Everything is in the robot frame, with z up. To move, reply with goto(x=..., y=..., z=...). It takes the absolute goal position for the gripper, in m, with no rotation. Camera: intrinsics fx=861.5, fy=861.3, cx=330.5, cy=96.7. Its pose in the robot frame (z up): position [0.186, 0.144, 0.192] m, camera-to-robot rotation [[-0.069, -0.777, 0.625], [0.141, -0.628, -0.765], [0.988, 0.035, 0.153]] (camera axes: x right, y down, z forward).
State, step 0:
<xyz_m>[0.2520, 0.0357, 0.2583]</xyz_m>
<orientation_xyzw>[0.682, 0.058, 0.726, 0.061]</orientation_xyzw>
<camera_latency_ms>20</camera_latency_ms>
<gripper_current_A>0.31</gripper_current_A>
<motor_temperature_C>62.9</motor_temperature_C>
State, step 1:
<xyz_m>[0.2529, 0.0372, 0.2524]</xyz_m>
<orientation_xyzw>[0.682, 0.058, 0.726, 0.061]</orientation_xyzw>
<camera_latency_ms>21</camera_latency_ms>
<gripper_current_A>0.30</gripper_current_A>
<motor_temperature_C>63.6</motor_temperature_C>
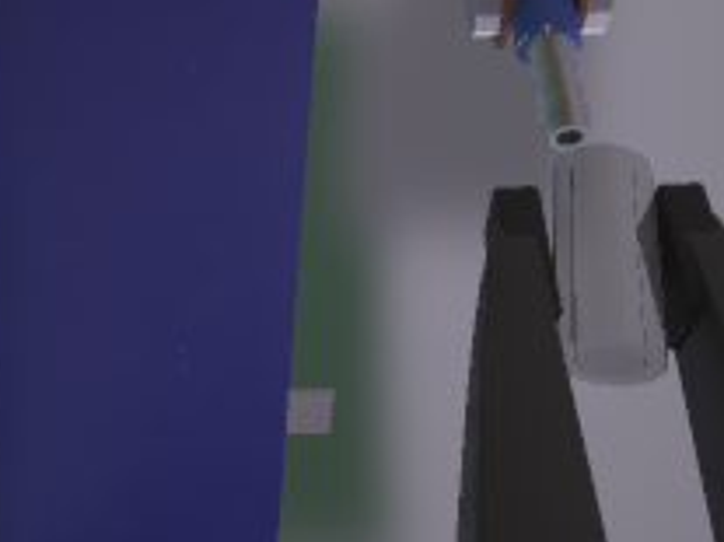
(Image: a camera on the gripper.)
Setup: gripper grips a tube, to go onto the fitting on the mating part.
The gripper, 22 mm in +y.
goto(x=0.2529, y=0.0592, z=0.2524)
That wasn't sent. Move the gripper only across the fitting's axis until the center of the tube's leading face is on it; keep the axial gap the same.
goto(x=0.2530, y=0.0314, z=0.2513)
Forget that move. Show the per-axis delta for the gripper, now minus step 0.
[0.0009, 0.0015, -0.0059]
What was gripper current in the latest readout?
0.30 A
